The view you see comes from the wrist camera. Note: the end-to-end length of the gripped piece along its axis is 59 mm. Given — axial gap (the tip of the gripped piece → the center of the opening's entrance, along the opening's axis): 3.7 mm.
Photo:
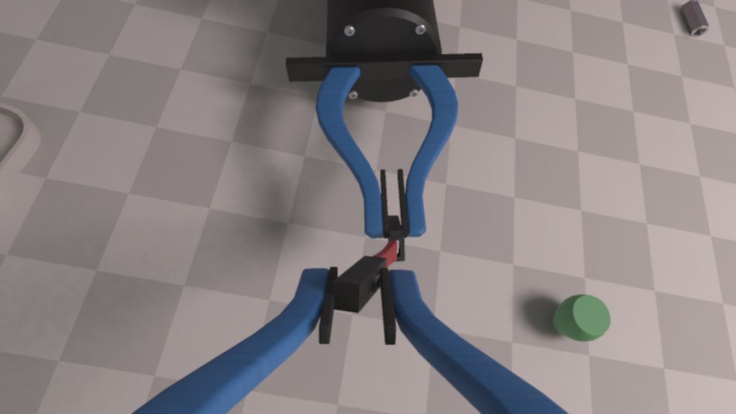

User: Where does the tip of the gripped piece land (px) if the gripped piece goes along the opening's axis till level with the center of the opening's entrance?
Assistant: [396, 243]
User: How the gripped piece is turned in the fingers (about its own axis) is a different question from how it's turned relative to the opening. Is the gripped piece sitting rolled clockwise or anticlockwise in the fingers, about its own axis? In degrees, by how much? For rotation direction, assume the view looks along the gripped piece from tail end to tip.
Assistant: Clockwise, 1.1°
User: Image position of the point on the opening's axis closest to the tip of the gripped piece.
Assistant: [398, 253]
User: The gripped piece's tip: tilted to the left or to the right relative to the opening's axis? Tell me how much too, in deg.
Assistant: Right, 14.2°
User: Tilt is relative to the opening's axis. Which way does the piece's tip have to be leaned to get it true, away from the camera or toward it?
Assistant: Toward
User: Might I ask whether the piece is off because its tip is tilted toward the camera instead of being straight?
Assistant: No
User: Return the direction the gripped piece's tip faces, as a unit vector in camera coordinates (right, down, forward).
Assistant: [0.25, -0.12, 0.96]
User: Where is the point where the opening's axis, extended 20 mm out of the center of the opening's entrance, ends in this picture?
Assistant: [402, 271]
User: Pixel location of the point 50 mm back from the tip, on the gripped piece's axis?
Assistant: [357, 285]
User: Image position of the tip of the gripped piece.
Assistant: [397, 246]
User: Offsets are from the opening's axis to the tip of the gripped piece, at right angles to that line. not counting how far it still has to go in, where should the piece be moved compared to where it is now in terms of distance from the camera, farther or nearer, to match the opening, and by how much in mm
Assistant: farther, 2.9 mm
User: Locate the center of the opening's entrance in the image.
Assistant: [397, 250]
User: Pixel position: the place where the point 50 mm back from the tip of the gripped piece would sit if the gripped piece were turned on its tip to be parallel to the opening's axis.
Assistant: [411, 314]
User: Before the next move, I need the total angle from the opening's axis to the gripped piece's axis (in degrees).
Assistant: 18.2°
